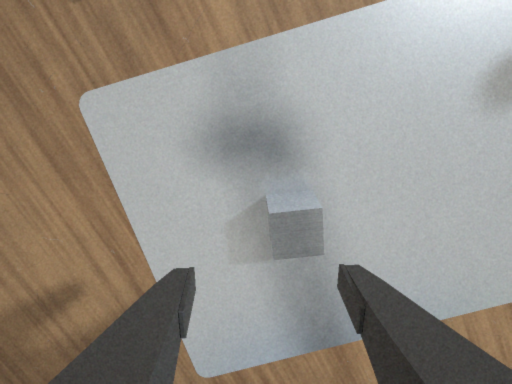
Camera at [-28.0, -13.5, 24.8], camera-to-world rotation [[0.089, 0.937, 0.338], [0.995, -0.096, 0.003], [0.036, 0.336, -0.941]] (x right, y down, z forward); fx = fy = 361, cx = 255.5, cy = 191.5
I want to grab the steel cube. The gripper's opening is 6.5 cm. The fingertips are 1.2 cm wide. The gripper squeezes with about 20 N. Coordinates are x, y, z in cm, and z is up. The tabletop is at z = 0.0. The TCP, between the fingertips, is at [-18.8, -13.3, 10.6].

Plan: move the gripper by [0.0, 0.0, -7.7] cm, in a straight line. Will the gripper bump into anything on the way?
Yes.
